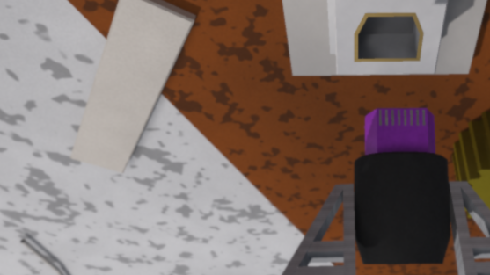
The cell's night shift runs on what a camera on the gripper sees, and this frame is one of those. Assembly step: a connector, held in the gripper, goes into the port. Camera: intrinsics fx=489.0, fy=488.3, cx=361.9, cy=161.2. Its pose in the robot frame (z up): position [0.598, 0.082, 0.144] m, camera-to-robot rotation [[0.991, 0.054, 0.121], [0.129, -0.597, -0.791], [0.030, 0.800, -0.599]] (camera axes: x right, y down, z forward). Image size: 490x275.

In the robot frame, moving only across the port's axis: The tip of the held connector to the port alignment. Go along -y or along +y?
+y

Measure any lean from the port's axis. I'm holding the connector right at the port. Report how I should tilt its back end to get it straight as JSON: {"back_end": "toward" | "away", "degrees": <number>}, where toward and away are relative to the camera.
{"back_end": "toward", "degrees": 25}

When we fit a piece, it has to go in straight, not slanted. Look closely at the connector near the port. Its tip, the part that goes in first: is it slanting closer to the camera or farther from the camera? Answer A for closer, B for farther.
A

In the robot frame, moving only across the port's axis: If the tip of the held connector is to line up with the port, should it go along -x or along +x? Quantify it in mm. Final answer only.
1.1 mm -x

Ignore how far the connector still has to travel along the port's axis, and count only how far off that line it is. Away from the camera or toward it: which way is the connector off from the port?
away

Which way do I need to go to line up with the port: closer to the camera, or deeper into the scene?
Closer to the camera.

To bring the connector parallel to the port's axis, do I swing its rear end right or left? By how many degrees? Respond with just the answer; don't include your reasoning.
4° right

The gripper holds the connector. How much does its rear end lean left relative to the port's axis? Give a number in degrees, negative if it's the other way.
4

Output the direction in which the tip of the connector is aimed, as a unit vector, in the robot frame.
[-0.03, 0.42, -0.91]

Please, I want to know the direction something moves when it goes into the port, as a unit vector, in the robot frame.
[0.00, 0.00, -1.00]

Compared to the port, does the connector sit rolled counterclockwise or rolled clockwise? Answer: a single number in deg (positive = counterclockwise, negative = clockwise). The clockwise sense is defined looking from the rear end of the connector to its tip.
1

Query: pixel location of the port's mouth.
x=388, y=38

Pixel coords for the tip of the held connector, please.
x=399, y=116

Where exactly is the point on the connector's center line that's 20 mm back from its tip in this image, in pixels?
x=401, y=202

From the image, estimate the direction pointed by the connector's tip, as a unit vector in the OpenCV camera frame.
[-0.01, -0.98, 0.20]

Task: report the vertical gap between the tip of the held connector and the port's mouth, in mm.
26.3

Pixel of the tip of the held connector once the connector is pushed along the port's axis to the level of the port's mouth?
x=391, y=42

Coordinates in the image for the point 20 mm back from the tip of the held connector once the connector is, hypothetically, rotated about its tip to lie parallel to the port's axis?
x=406, y=188

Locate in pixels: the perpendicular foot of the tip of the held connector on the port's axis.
x=395, y=112
